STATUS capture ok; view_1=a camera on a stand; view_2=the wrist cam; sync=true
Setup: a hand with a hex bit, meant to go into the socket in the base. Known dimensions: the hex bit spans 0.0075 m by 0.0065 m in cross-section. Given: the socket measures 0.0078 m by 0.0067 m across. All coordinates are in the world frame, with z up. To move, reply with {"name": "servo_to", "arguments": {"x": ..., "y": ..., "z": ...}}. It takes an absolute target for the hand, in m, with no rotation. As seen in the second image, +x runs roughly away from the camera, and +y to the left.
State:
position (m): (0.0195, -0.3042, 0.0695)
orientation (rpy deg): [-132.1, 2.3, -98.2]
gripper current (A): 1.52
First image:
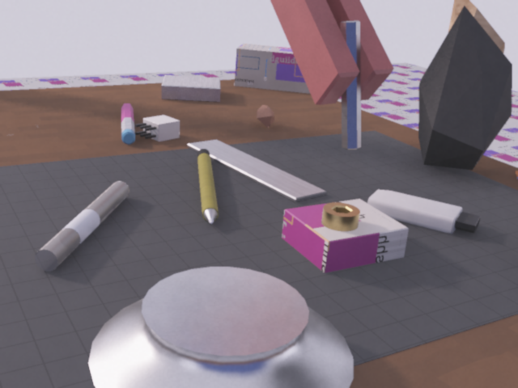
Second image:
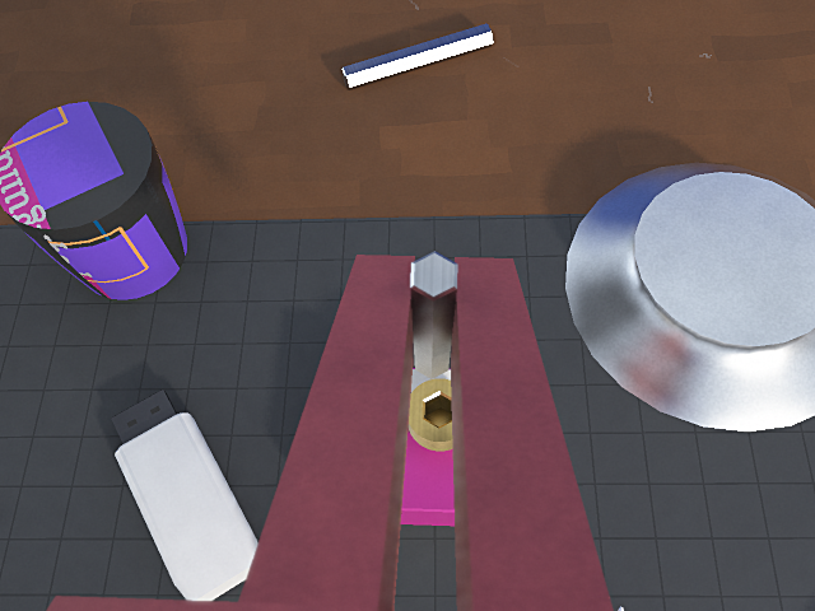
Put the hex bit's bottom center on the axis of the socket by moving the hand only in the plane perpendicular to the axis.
{"name": "servo_to", "arguments": {"x": 0.0192, "y": -0.3051, "z": 0.0695}}
